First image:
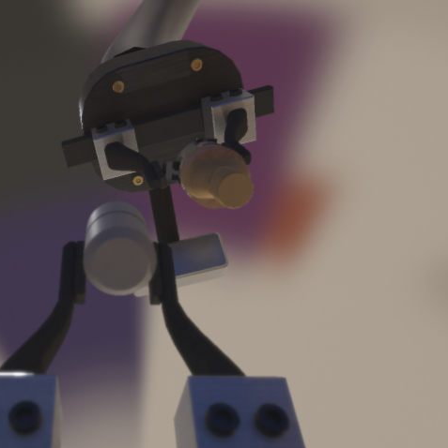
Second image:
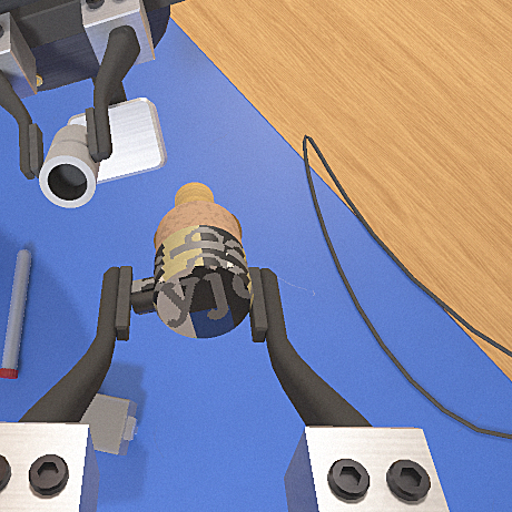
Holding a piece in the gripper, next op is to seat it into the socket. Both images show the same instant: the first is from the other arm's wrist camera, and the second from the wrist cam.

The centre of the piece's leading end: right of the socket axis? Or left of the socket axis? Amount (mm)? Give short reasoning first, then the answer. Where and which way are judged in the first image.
Tip at (235, 190), socket at (116, 230)
Gap along the axis ≈ 10.8 mm
Pushed straight in, it lands at (247, 199)
Its miss has a component of 129.0 px right
Scale that way ≈ 3.98 px/mm
Offset = 129.0 / 3.98 = 32.4 mm
Final answer: Right, 32.4 mm

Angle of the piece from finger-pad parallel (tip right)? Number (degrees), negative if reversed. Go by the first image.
-1

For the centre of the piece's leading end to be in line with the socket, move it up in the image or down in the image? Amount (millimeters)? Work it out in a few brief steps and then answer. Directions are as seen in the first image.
Tip at (235, 190), socket at (116, 230)
Gap along the axis ≈ 10.8 mm
Pushed straight in, it lands at (247, 199)
Its miss has a component of 31.7 px up in the image
Scale that way ≈ 3.9 px/mm
Offset = 31.7 / 3.9 = 8.1 mm
Final answer: Down, 8.1 mm
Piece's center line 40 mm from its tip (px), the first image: (202, 168)
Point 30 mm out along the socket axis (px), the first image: (113, 204)
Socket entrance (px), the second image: (67, 182)
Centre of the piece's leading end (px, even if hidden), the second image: (194, 199)
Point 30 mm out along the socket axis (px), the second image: (50, 240)
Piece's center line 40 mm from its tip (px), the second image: (202, 293)
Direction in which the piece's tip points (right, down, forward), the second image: [0.01, -0.63, 0.78]
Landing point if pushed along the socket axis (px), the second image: (191, 181)
